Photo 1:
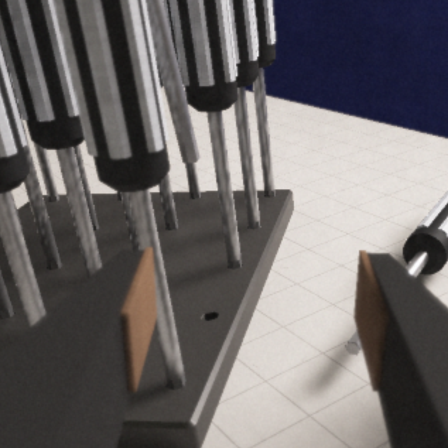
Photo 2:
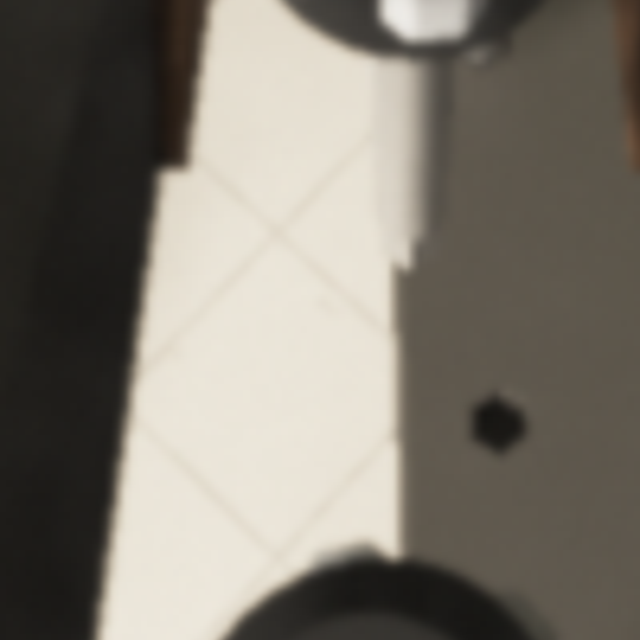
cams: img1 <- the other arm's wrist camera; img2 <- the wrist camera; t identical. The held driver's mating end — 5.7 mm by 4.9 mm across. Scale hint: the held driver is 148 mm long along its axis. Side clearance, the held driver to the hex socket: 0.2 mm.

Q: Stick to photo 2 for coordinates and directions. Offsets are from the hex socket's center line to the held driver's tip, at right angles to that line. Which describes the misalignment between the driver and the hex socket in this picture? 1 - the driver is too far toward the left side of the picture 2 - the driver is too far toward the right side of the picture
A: 1
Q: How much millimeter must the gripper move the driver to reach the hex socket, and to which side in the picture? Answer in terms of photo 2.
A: 4.0 mm to the right
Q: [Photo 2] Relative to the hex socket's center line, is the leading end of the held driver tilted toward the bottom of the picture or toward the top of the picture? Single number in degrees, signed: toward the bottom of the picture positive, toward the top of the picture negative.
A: 0
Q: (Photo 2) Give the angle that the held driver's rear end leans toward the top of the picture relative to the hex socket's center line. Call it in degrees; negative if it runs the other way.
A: 0
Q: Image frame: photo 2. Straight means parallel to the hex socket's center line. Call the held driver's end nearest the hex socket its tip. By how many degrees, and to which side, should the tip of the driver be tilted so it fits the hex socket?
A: 5° to the right
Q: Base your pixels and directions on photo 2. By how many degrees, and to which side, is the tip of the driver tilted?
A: 5° to the left
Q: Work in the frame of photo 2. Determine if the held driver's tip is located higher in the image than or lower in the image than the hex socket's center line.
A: Higher
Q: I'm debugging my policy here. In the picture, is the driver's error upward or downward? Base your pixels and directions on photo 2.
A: Upward
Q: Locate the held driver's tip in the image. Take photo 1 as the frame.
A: (191, 161)
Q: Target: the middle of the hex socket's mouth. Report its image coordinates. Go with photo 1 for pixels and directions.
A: (210, 315)
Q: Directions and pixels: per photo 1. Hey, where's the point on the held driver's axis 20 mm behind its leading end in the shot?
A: (175, 96)
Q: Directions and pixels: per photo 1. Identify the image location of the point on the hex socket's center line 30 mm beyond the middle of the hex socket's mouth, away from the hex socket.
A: (197, 239)
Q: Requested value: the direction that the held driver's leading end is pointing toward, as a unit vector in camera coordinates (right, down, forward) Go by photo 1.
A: [0.16, 0.87, 0.46]
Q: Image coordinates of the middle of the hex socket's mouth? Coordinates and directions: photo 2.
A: (499, 421)
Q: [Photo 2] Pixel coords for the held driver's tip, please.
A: (411, 237)
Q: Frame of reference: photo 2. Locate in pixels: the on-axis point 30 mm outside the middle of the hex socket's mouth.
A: (481, 361)
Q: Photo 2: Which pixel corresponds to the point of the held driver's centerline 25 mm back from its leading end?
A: (411, 150)
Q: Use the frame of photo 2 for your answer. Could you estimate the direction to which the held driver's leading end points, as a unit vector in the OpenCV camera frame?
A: [-0.07, 0.41, 0.91]
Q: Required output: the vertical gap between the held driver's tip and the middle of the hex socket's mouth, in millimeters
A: 58.5
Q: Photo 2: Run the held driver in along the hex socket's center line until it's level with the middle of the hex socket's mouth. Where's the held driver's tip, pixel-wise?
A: (461, 379)
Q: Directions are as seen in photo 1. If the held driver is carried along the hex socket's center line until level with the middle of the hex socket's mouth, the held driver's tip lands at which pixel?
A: (217, 322)
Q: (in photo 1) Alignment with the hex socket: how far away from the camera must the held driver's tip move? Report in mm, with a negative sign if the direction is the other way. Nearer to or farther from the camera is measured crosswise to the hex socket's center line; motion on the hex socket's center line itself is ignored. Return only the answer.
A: 5.5
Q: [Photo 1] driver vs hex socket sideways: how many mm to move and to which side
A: 2.0 mm, left
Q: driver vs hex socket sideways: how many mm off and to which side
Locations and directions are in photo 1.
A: 2.0 mm, right
